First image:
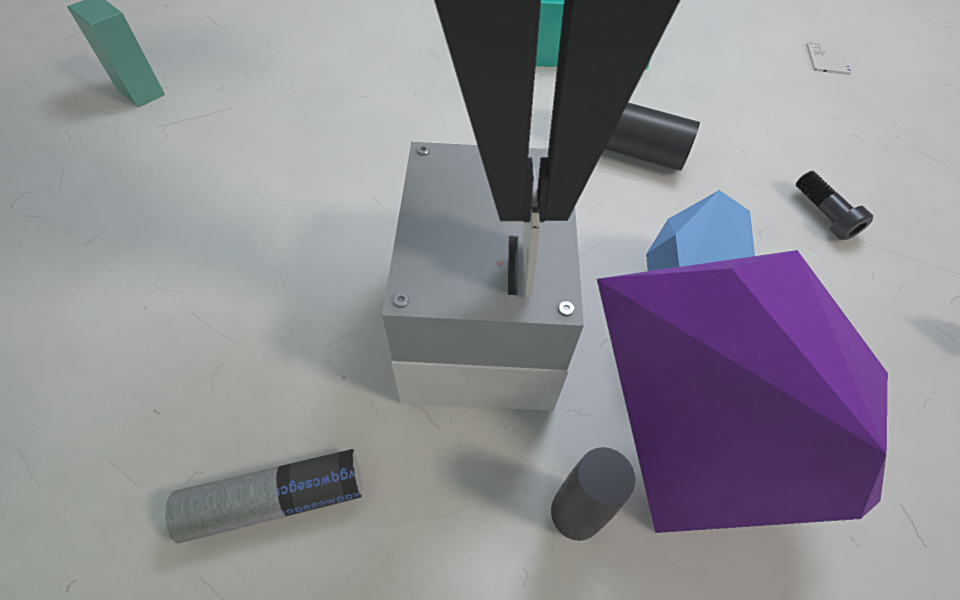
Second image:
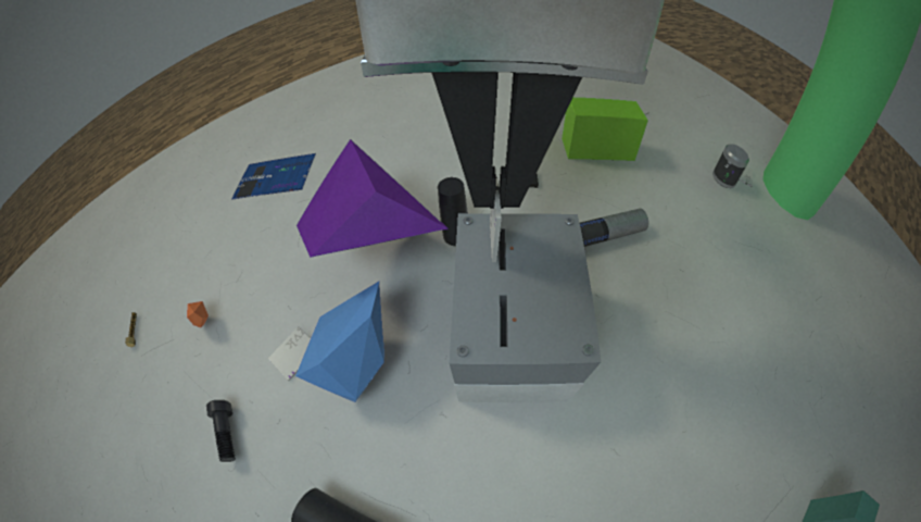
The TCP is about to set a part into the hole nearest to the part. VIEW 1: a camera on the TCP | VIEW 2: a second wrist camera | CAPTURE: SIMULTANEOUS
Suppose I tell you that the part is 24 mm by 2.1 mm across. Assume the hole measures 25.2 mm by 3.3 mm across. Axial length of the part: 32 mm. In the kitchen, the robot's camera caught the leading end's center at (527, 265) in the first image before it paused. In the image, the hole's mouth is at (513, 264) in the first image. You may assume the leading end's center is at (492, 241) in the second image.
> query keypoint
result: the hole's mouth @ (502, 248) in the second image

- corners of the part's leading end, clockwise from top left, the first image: (522, 238), (528, 238), (532, 295), (525, 295)
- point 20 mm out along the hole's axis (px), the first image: (518, 225)
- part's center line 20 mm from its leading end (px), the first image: (531, 225)
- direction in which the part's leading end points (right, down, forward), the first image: [0.01, 0.56, 0.83]
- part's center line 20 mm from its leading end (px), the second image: (495, 214)
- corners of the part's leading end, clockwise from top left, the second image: (489, 222), (493, 222), (496, 262), (491, 262)
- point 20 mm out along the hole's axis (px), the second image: (503, 222)
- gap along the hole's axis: 2.5 mm
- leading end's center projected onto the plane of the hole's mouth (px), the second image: (492, 244)
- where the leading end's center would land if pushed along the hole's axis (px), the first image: (526, 270)
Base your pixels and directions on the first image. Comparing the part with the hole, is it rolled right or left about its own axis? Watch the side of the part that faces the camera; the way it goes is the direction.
right
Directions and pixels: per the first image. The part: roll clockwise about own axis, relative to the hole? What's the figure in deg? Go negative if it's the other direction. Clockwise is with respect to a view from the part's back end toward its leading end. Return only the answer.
-2
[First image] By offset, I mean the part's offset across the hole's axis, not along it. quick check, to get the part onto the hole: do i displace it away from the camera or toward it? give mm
away from the camera, 1.8 mm
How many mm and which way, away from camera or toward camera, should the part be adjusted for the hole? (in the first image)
1.8 mm away from the camera.
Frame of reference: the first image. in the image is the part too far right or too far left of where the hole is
too far right
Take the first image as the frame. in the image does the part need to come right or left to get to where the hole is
left
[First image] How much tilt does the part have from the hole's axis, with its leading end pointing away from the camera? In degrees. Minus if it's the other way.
0
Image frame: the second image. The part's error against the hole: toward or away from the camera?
Away
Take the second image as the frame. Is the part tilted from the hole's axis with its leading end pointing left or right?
left
